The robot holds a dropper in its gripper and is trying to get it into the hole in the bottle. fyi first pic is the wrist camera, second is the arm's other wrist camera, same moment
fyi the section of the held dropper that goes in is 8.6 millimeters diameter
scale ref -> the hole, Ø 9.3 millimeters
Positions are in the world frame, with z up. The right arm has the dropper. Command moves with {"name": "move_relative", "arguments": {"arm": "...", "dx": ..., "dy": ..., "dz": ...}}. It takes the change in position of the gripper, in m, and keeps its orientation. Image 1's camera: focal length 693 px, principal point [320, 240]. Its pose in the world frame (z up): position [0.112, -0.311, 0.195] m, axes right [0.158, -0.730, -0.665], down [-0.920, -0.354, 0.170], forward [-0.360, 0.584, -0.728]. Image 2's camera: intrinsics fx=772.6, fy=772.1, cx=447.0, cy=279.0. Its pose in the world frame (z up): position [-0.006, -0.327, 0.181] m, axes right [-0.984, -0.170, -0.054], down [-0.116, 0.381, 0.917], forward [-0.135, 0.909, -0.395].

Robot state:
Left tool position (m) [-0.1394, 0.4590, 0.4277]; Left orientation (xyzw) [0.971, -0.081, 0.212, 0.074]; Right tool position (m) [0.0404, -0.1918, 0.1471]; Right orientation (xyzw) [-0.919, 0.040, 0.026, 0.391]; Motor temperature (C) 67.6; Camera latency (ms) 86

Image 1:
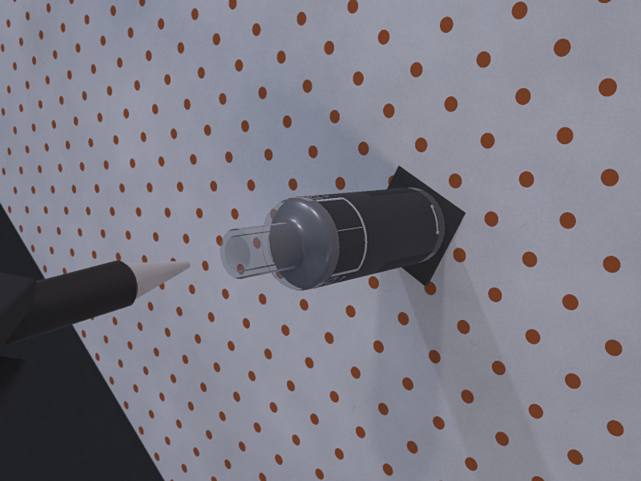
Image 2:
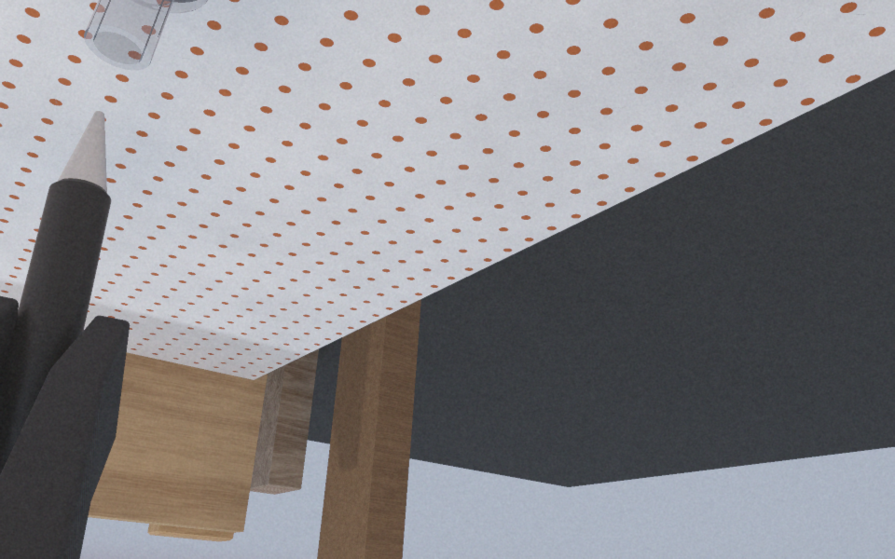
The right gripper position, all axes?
[0.0404, -0.1918, 0.1471]
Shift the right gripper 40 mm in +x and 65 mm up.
{"name": "move_relative", "arguments": {"arm": "right", "dx": 0.0400, "dy": 0.0000, "dz": 0.0650}}
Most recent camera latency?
86 ms
